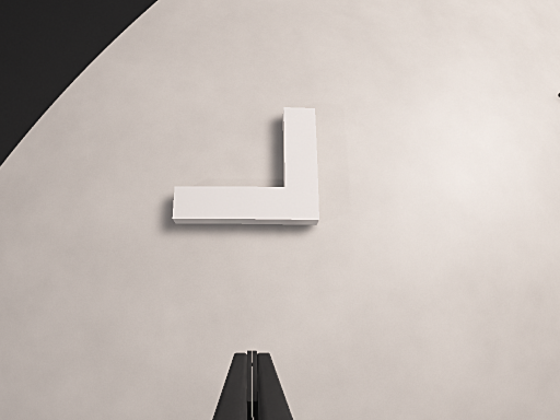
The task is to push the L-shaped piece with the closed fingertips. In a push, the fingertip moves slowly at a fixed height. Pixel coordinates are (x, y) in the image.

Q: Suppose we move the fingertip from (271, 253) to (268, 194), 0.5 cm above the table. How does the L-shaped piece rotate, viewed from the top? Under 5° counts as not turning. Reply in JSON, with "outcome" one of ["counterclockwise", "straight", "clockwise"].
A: {"outcome": "straight"}
